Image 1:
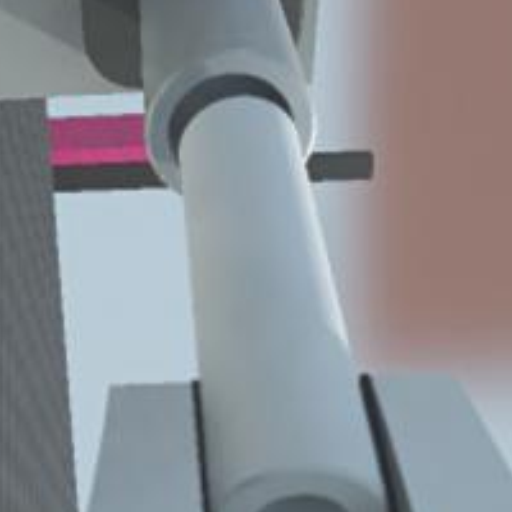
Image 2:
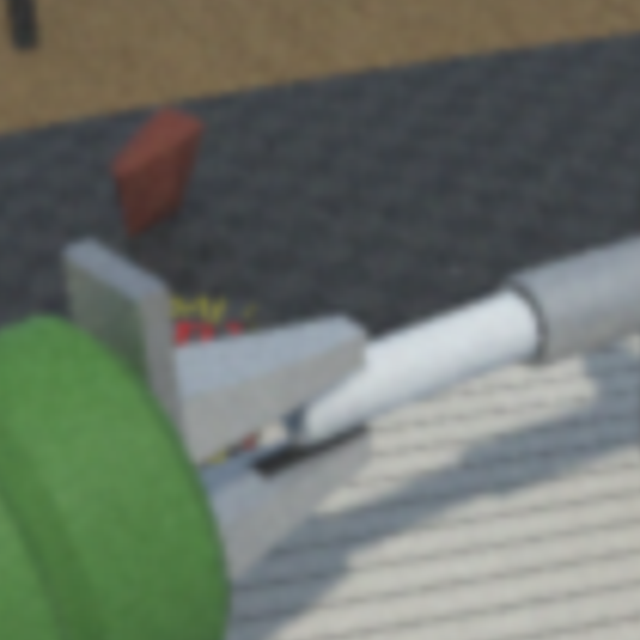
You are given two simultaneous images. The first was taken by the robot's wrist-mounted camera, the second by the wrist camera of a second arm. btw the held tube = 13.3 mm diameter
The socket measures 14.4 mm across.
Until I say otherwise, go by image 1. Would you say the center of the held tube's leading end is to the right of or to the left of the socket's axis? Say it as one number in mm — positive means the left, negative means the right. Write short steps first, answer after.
Leading end at (238, 150), socket at (230, 134)
Gap along the axis ≈ 2.1 mm
Pushed straight in, it lands at (236, 142)
Its miss has a component of 4.7 px to the right
Scale that way ≈ 8.93 px/mm
Offset = 4.7 / 8.93 = 0.5 mm
Answer: -0.5
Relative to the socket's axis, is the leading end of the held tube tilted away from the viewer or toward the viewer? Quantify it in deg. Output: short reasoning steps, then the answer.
Leading end at (238, 150)
50 mm back along its center line: (294, 497)
If it were straight, that would be at (297, 462)
The difference has a component of 36.2 px away from the viewer
At about 9.32 px/mm, that's 36.2 / 9.32 = 3.9 mm
Its rear end leans asin(3.9 / 50) = 4° that way, so its leading end points toward the viewer
Answer: Toward, 4°
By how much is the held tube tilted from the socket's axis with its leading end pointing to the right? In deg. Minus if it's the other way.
1
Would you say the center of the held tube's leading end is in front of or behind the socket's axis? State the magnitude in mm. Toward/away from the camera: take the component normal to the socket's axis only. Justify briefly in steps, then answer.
Image 1: leading end at (238, 150), socket at (230, 134)
Image 2: leading end at (516, 325), socket at (522, 324)
Let g be the gap along the axis, d the offset away from image 1's camera, and s the offset to the right in image 1
s ≈ 0.5 mm
In image 1 it looks 2.0 mm out along the axis: 0.45 g + 0.89 d = 2.0
In image 2 it looks 1.2 mm out along the axis: 0.87 g - 0.46 d - 0.19 s = 1.2
Solving: g = 2.1 mm, d = 1.2 mm
Answer: Behind, 1.2 mm
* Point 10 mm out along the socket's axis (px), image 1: (238, 177)
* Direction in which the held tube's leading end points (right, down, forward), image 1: [0.01, -0.70, 0.72]
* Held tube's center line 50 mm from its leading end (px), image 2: (304, 408)
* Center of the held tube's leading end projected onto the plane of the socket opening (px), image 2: (525, 322)
